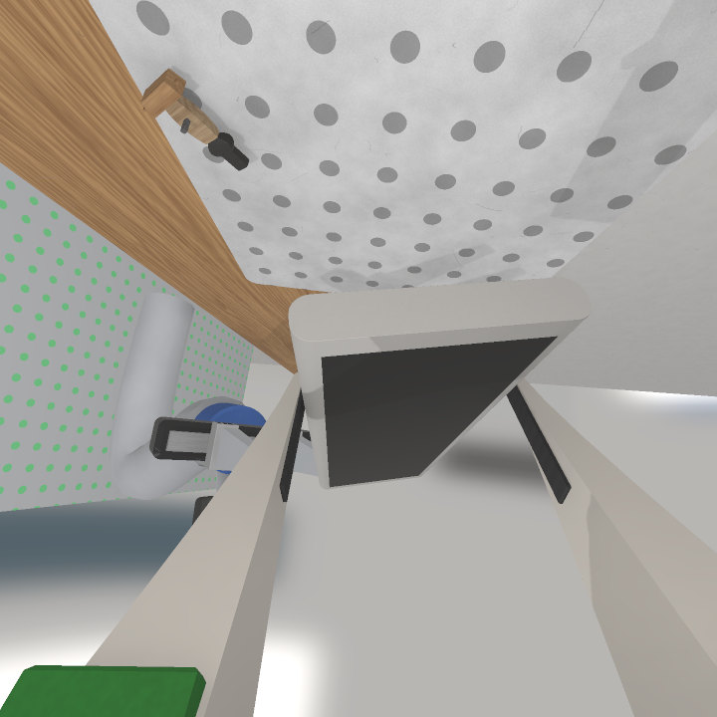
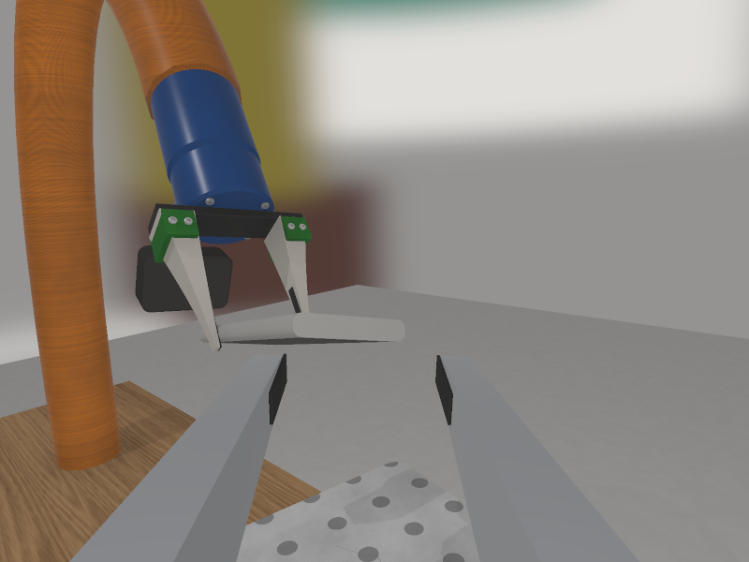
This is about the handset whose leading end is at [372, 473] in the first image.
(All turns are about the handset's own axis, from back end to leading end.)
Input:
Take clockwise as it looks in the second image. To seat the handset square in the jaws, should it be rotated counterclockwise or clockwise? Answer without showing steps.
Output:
counterclockwise
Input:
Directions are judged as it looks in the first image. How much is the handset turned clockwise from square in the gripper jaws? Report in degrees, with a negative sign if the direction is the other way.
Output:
-8
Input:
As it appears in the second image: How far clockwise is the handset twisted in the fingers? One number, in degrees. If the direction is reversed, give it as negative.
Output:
8
